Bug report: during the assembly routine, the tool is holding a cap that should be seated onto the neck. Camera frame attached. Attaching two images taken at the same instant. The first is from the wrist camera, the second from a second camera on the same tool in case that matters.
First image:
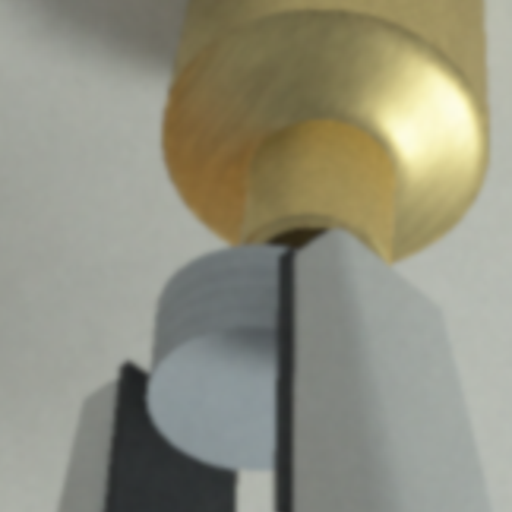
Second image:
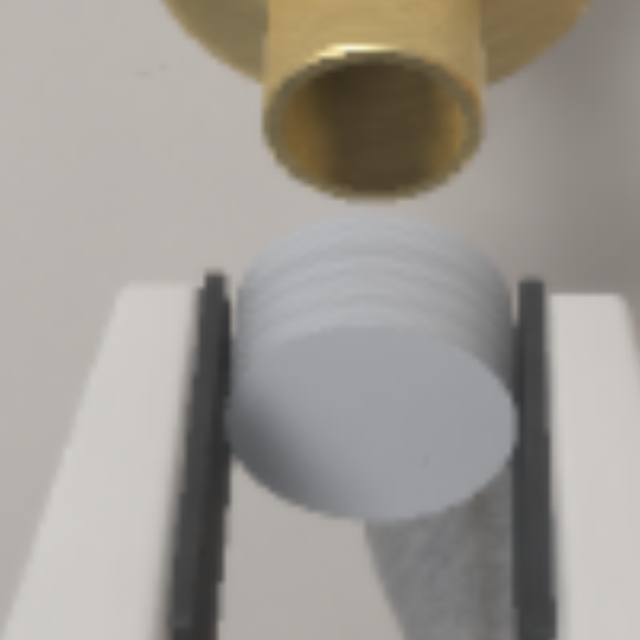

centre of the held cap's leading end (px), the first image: (257, 318)
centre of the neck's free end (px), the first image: (313, 275)
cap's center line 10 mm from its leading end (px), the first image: (255, 390)
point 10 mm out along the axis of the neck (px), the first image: (307, 338)
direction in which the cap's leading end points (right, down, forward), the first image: [0.00, -0.69, 0.72]
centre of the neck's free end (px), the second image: (372, 128)
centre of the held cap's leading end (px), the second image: (374, 312)
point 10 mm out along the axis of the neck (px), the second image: (371, 223)
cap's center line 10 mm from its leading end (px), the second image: (371, 411)
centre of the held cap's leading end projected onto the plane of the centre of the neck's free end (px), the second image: (375, 192)
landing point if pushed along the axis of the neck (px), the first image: (267, 239)
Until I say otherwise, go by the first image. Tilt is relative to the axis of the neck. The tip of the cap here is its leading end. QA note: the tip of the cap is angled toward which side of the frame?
Left
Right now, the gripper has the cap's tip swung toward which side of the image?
Left
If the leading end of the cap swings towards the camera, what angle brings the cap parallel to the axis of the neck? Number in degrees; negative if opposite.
-2
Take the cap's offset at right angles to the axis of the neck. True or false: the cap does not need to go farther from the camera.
False
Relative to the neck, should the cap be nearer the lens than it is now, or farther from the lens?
Farther
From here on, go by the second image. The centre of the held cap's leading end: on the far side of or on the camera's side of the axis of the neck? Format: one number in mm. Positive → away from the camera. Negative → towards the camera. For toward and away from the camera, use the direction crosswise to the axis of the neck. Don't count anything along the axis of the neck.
7.0
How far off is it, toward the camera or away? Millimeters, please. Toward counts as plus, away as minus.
-7.0 mm
